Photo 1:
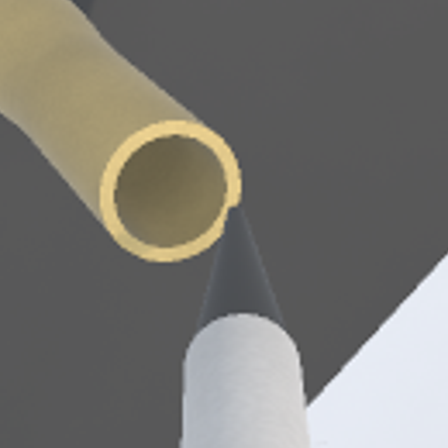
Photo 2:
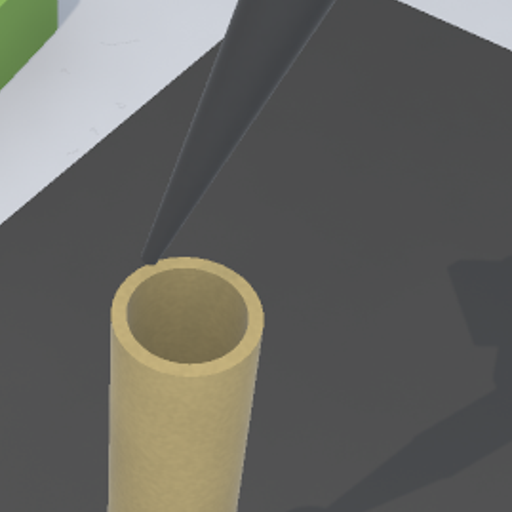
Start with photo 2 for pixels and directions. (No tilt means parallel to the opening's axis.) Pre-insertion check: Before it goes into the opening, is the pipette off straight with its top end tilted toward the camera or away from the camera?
Its top end is tilted 2.2° away from the camera.
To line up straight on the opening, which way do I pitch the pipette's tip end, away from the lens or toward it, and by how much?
Away from the lens, 2.2°
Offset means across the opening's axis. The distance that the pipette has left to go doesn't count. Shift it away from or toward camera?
Away
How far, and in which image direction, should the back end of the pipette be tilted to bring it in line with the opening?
17.7° to the left
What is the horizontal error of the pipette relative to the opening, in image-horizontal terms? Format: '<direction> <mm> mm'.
left 4.4 mm
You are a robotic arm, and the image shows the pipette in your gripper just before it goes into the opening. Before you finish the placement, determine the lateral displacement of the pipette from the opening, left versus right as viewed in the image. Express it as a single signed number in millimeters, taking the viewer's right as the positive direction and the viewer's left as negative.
-4.4 mm
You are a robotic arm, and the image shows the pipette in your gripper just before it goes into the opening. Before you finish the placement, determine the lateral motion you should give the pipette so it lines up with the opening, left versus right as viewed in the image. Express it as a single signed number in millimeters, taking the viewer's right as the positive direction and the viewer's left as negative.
+4.4 mm
